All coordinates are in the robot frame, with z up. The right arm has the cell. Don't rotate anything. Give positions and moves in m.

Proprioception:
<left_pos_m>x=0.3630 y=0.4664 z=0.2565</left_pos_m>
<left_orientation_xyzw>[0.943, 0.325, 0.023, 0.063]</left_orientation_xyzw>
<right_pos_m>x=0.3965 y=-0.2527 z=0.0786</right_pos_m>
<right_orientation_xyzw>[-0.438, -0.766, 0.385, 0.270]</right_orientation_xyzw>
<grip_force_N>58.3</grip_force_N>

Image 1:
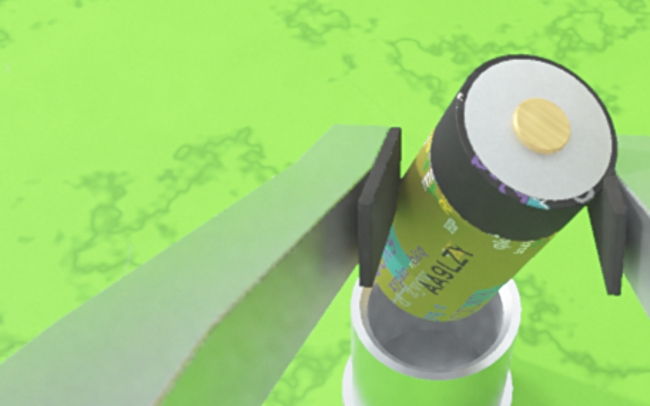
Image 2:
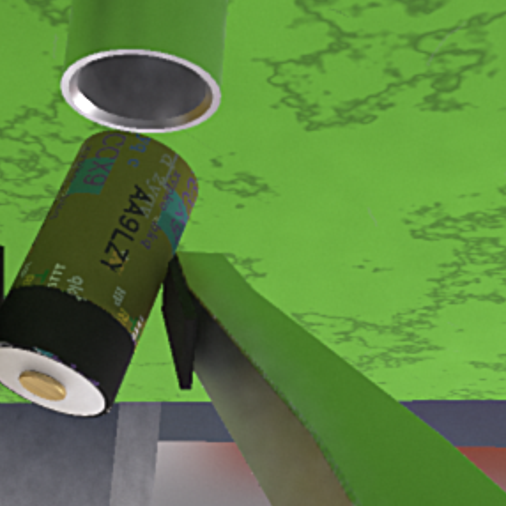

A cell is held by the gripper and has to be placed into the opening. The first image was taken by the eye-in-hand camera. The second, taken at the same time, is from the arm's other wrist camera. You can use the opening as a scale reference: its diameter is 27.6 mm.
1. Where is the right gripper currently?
x=0.3965 y=-0.2527 z=0.0786
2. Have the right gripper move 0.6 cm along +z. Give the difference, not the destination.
x=0.0000 y=0.0000 z=0.0060
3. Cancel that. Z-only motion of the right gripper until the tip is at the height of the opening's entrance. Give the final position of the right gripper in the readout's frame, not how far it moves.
x=0.3965 y=-0.2527 z=0.0598
